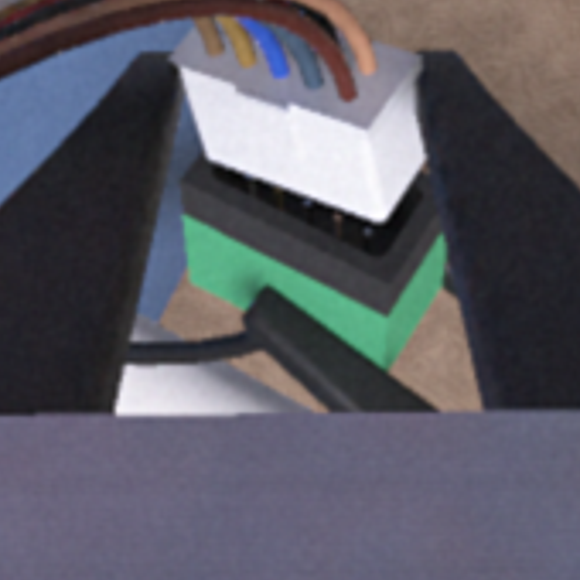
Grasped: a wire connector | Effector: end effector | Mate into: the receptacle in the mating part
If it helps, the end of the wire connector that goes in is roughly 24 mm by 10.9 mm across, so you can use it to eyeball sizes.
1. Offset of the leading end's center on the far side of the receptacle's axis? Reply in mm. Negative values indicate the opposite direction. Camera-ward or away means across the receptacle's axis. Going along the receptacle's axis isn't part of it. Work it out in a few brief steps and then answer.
Leading end at (315, 155), receptacle at (316, 183)
Gap along the axis ≈ 13.0 mm
Pushed straight in, it lands at (314, 218)
Its miss has a component of 35.5 px closer to the camera
Scale that way ≈ 6.83 px/mm
Offset = 35.5 / 6.83 = 5.2 mm
Final answer: -5.2
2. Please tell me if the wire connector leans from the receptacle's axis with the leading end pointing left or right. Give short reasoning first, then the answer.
Leading end at (315, 155)
10 mm back along its center line: (300, 97)
If it were straight, that would be at (315, 102)
The difference has a component of 15.1 px left
At about 9.12 px/mm, that's 15.1 / 9.12 = 1.7 mm
Its rear end leans asin(1.7 / 10) = 10° that way, so its leading end points right
Final answer: right
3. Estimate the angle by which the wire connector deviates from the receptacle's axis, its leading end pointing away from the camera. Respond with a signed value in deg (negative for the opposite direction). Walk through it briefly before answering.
Leading end at (315, 155)
10 mm back along its center line: (300, 97)
If it were straight, that would be at (315, 102)
The difference has a component of 5.7 px farther from the camera
At about 7.23 px/mm, that's 5.7 / 7.23 = 0.8 mm
Its rear end leans asin(0.8 / 10) = 5° that way, so its leading end points closer to the camera
Final answer: -5
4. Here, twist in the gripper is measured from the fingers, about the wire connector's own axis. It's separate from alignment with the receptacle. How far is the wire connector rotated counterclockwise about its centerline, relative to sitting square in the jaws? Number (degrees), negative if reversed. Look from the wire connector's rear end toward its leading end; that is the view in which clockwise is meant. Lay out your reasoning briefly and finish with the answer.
Across its leading end, its midline runs from (228, 125) to (406, 188)
Square in the fingers, that would run from (212, 167) to (419, 144)
So it's rolled about 31° clockwise
Final answer: -31
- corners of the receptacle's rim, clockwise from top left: (255, 110), (427, 191), (381, 261), (206, 174)
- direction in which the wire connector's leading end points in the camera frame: [0.15, 0.68, 0.72]
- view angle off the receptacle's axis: 35°
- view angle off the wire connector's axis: 41°
